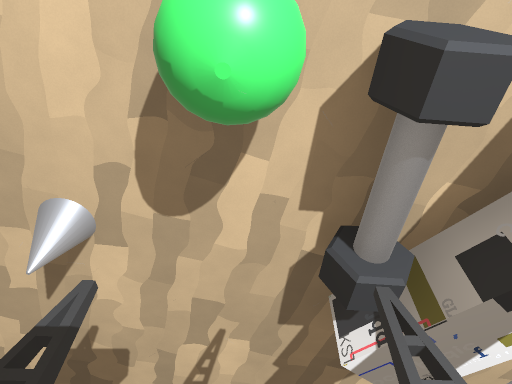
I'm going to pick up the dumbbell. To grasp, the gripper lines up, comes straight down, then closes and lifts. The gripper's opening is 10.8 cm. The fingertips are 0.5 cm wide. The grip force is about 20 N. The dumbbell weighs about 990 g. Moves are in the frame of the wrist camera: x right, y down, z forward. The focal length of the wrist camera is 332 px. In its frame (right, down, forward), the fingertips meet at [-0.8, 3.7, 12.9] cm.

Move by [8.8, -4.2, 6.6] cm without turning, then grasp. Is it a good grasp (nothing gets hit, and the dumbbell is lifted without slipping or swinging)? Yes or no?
Yes
